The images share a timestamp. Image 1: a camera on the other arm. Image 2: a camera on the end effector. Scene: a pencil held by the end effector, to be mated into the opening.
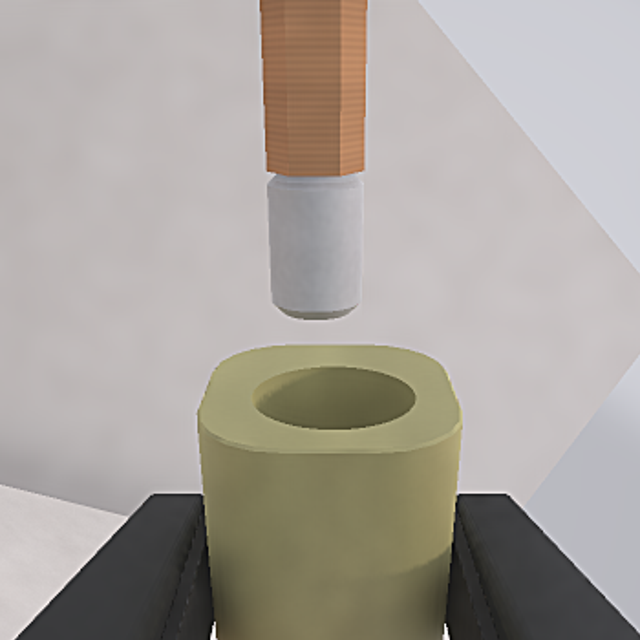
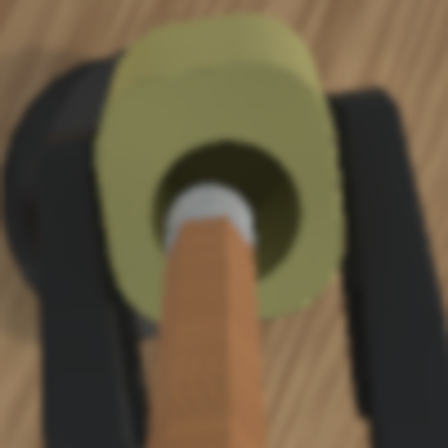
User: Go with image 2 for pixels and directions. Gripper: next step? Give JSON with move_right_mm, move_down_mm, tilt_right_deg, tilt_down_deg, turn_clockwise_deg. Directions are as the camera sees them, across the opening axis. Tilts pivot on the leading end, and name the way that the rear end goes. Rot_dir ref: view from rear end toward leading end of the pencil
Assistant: {"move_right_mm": 1.7, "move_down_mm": 0.9, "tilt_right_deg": 0, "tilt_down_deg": 0, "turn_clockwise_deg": 0}
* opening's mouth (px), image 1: (333, 395)
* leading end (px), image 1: (316, 310)
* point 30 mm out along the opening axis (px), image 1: (334, 25)
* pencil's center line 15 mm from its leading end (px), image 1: (314, 128)
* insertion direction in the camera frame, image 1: [0.00, 0.88, 0.47]
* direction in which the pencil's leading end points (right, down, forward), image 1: [0.00, 0.88, 0.47]
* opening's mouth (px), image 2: (226, 215)
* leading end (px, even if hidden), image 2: (209, 224)
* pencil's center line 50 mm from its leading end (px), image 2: (207, 387)
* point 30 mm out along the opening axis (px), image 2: (228, 296)
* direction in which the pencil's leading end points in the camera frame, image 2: [0.06, -0.43, 0.90]
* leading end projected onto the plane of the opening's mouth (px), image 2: (209, 206)
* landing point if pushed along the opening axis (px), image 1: (317, 390)
